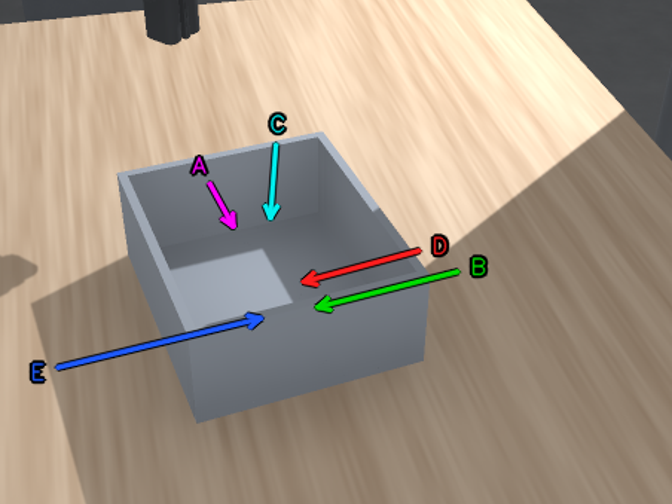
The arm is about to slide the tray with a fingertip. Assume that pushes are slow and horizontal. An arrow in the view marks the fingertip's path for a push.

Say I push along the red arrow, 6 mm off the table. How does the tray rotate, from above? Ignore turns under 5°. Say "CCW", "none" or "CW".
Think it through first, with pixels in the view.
The push goes from [419, 250] to [303, 281].
In the view, it goes mostly left.
The center of mass is at [265, 274]. Projected to the push's height, it's at [266, 293].
The push's line passes through the center of mass.
Pushing left, through the center of mass, slides it with almost no turn.
Answer: none
